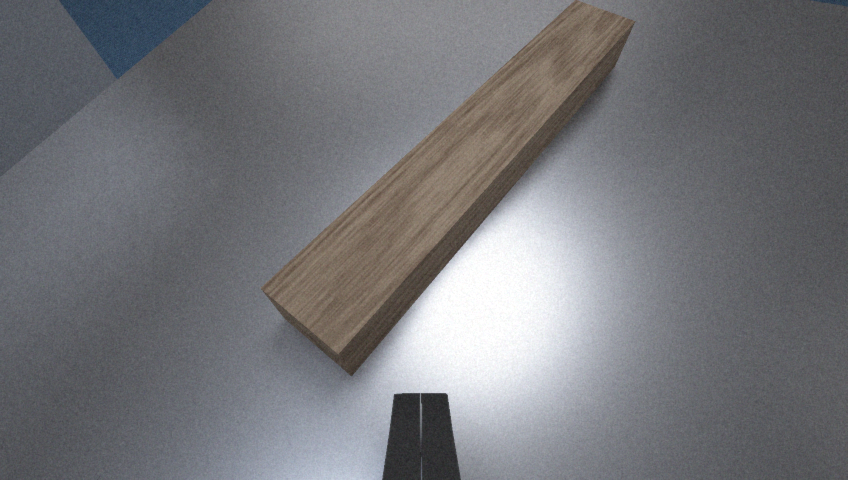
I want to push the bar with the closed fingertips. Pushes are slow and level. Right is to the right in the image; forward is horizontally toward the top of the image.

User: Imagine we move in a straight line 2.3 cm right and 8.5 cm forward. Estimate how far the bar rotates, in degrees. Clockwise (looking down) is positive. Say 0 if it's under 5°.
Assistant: 12

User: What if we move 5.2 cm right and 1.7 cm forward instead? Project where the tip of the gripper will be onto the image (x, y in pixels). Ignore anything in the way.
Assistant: (621, 332)

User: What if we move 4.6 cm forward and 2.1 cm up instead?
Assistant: (421, 192)

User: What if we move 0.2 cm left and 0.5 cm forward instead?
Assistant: (411, 383)

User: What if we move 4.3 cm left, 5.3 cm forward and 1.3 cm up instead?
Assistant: (265, 190)

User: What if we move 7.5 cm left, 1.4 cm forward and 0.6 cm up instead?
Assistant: (106, 336)
